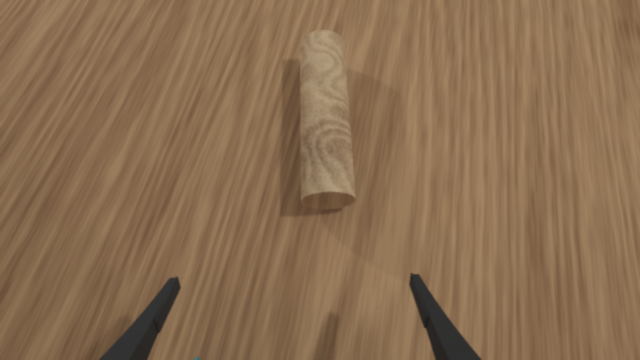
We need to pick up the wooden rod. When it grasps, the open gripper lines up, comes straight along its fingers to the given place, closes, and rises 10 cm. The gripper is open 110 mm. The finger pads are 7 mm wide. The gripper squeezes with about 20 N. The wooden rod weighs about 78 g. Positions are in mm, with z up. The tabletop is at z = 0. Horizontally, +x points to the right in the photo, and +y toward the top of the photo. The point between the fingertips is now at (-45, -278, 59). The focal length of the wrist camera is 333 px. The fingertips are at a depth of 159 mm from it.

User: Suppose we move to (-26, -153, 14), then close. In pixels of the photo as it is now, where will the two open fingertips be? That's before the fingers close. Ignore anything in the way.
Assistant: (255, 113) and (402, 112)

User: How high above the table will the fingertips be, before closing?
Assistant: 14 mm

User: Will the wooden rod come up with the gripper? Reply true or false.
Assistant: true

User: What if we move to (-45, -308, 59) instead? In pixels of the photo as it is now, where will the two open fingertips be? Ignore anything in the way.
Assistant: (169, 351) and (416, 347)

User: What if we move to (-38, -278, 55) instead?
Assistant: (196, 282) and (420, 279)

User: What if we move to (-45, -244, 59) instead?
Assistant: (190, 213) and (403, 211)

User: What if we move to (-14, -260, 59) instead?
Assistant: (247, 243) and (467, 240)
